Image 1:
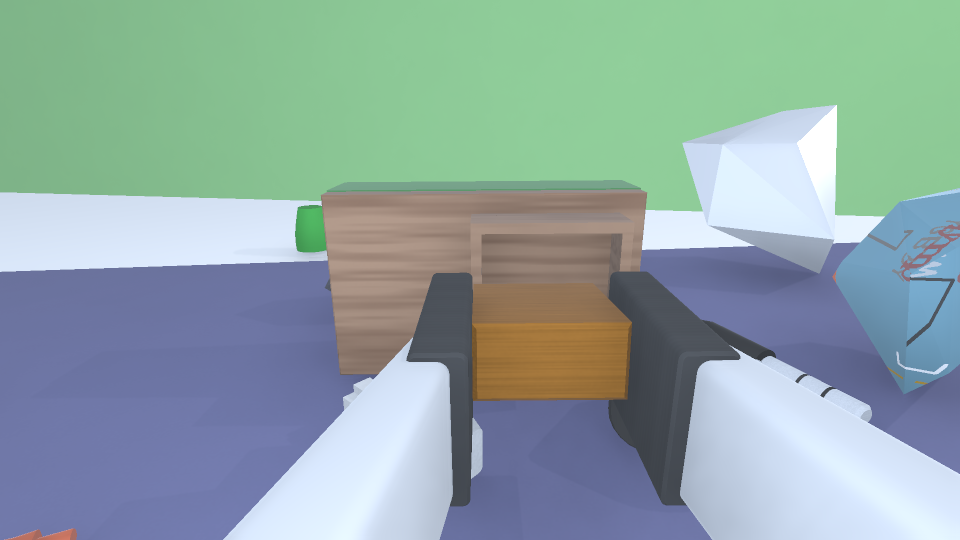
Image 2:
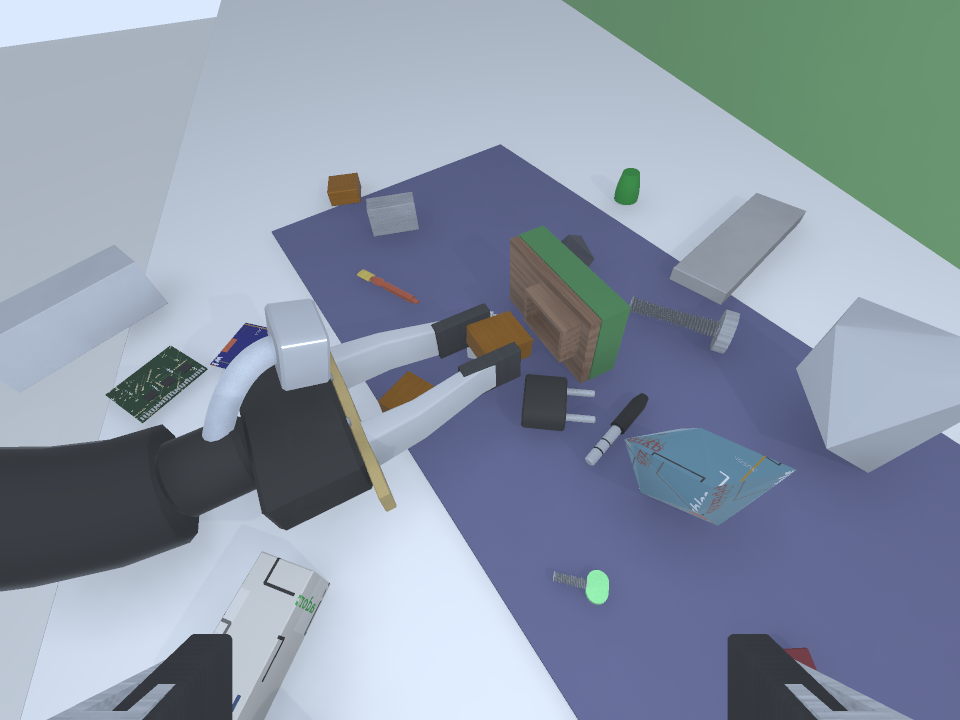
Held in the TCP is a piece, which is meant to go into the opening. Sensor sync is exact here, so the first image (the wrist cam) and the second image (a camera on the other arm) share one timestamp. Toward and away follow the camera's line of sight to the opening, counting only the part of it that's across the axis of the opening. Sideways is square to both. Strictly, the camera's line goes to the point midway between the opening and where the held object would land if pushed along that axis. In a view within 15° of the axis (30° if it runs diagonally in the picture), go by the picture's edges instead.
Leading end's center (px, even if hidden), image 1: [532, 312]
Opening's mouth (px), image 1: [550, 275]
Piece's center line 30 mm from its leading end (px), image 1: [549, 359]
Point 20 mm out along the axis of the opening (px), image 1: [562, 302]
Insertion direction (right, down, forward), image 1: [0.00, -0.30, 0.95]
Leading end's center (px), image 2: [520, 332]
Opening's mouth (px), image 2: [541, 325]
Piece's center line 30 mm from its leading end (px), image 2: [479, 348]
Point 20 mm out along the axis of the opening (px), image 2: [514, 337]
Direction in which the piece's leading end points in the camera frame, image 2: [0.88, -0.34, 0.33]
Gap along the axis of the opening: 11.9 mm
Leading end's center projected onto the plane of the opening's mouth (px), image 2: [536, 325]
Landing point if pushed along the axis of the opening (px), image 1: [527, 295]
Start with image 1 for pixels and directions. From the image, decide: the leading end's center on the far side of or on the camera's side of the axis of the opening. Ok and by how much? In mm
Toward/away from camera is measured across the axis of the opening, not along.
Far side, 3.3 mm
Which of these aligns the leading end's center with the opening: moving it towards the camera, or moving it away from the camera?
Towards
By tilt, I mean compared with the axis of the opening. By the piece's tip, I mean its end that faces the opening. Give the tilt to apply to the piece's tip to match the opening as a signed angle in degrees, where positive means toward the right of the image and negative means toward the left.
+2°
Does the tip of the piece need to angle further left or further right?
Further right
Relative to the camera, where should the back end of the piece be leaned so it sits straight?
Away from the camera
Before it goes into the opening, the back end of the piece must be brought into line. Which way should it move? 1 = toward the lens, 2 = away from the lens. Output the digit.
2
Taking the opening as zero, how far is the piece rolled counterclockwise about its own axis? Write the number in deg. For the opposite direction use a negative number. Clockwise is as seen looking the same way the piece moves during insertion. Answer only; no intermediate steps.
0
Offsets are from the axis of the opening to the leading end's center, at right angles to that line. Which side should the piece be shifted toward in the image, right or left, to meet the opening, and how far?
Right, 7.5 mm
